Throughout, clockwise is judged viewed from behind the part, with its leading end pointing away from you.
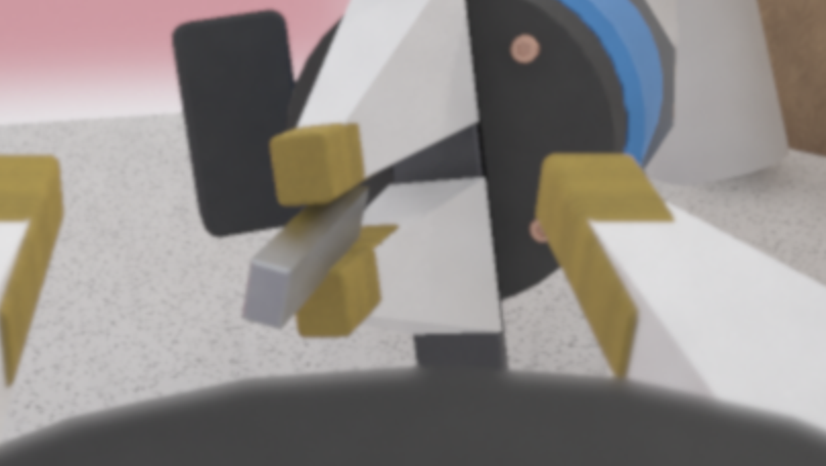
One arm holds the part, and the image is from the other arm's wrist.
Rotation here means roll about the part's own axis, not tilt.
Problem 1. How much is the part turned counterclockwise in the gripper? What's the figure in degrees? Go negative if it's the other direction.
20
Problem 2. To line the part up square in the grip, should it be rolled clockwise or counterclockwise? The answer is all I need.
Clockwise
